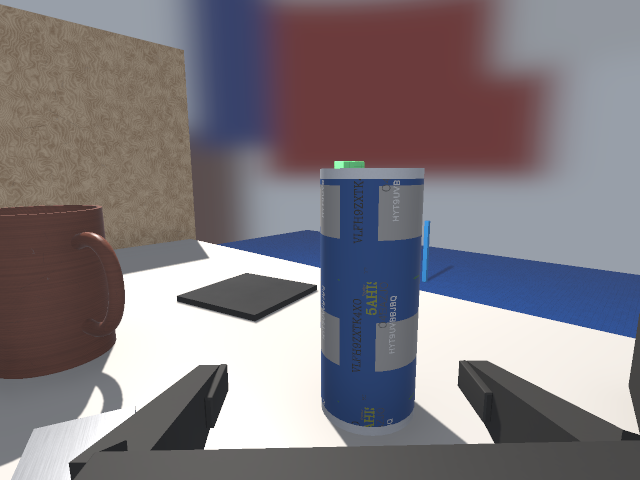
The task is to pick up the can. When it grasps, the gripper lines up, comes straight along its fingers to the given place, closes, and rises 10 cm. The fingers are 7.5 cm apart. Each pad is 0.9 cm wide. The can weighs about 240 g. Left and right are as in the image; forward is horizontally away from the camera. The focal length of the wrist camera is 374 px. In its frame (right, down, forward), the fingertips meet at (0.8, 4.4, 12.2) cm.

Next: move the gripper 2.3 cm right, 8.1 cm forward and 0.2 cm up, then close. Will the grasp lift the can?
Yes

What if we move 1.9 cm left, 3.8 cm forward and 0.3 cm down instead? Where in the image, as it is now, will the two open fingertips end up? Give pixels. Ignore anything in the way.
(205, 336) and (381, 333)

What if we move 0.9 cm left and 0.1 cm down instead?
(201, 379) and (431, 375)
